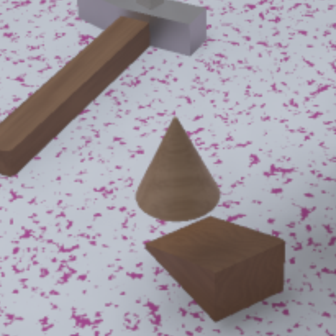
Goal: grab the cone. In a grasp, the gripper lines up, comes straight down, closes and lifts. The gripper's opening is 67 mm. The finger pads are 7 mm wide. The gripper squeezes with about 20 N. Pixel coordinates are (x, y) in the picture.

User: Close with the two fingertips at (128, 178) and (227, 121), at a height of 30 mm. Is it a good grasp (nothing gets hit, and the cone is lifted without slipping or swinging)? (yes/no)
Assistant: yes
